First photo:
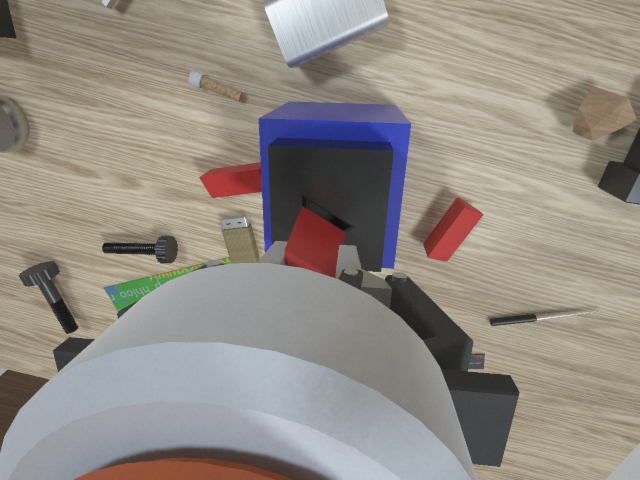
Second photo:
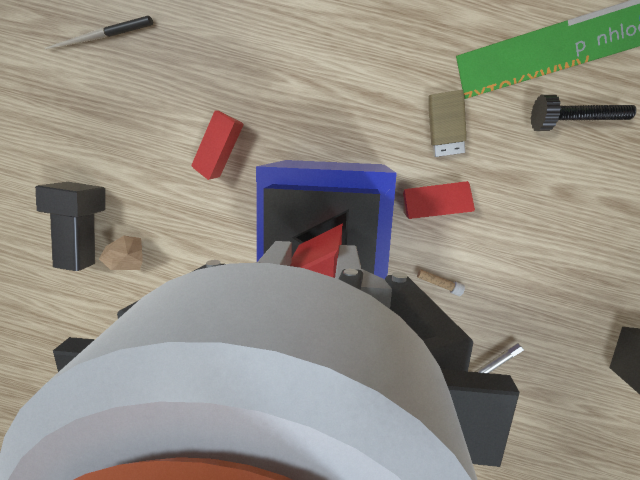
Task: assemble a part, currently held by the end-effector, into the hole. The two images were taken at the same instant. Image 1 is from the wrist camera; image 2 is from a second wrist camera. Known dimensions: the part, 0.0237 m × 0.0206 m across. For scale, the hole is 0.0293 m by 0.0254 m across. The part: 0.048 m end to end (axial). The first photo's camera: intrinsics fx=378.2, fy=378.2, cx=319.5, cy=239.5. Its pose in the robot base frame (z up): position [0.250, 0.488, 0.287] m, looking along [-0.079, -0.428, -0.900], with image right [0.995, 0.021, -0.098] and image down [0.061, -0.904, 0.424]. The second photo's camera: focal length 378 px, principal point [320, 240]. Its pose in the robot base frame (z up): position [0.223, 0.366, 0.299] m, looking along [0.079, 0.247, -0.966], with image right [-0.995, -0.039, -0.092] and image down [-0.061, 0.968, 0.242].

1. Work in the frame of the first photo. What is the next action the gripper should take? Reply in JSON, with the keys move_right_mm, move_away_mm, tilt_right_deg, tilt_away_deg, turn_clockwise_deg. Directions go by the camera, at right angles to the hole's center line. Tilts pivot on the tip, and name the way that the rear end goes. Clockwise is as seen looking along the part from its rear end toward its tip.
{"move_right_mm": 0.2, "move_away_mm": 1.2, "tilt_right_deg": 0, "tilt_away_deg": 0, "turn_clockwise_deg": 0}
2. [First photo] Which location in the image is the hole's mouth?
[318, 225]
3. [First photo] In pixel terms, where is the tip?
[316, 229]
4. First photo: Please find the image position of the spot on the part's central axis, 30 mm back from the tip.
[308, 258]
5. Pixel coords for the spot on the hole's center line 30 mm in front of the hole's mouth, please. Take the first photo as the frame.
[311, 252]
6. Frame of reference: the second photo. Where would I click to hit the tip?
[327, 246]
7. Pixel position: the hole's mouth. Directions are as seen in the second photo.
[328, 239]
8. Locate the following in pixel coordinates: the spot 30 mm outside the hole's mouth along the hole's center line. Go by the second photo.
[323, 256]
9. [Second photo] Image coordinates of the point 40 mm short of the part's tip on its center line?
[319, 272]
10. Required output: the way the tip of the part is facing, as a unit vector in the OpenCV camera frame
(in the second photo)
[0.09, -0.24, 0.97]
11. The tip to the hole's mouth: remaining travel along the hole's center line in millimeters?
7.6 mm
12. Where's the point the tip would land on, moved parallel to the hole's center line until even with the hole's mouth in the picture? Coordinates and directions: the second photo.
[328, 242]
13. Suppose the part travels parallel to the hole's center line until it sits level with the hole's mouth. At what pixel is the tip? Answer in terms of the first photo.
[318, 223]
